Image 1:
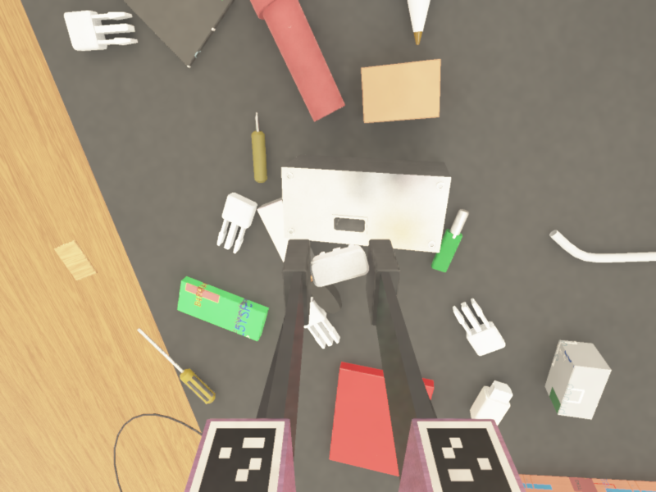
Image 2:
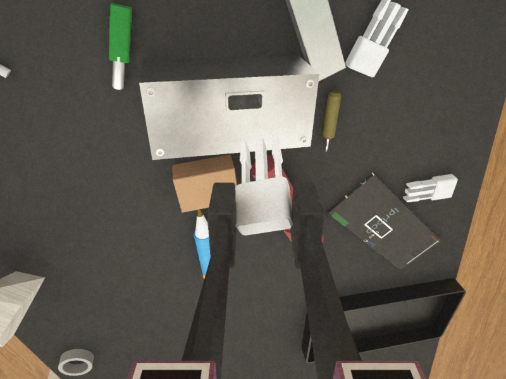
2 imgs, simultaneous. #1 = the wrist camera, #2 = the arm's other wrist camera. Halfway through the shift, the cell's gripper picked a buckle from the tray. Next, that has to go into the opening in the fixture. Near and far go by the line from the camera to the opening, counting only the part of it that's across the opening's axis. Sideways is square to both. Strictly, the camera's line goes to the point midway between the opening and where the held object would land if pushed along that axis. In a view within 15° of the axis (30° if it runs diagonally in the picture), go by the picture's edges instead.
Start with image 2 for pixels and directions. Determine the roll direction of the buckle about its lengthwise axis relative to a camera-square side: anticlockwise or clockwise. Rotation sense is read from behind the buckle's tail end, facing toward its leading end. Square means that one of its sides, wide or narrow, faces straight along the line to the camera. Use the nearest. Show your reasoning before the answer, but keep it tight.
Across its leading end, its midline runs from (243, 145) to (277, 138)
Square to the camera, that would run from (242, 143) to (278, 141)
So it's rolled about 13° anticlockwise
Final answer: anticlockwise

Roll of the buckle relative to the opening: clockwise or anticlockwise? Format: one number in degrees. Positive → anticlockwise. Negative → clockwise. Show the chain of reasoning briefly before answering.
Across its leading end, its midline runs from (243, 145) to (277, 138)
Matched to the opening, that would run from (242, 141) to (278, 142)
So it's rolled about 19° anticlockwise
Final answer: 19

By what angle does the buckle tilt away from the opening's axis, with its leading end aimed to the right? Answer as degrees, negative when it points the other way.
16

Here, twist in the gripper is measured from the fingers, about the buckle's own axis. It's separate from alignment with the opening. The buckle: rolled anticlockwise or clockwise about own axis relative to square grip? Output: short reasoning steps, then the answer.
Across its leading end, its midline runs from (243, 145) to (277, 138)
Square in the fingers, that would run from (242, 142) to (278, 141)
So it's rolled about 16° anticlockwise
Final answer: anticlockwise

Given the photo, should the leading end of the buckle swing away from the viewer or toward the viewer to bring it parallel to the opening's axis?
away

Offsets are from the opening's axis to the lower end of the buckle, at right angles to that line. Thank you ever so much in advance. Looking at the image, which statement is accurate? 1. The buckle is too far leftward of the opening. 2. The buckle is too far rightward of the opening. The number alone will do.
1

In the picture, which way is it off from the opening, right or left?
left
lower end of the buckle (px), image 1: (338, 255)
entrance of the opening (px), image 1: (349, 224)
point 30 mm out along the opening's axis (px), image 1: (341, 243)
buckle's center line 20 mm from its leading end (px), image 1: (338, 259)
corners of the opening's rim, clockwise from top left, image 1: (333, 217), (365, 219), (364, 232), (333, 229)
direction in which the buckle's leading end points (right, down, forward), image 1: [0.02, -0.09, 1.00]
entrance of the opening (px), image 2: (245, 102)
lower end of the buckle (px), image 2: (260, 142)
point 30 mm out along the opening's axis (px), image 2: (255, 123)
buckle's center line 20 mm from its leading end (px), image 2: (262, 174)
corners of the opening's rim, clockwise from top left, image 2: (227, 95), (262, 93), (261, 108), (228, 110)
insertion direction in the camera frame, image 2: [-0.20, -0.57, 0.80]
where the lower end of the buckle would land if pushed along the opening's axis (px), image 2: (243, 104)
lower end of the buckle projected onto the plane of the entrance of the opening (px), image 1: (351, 223)
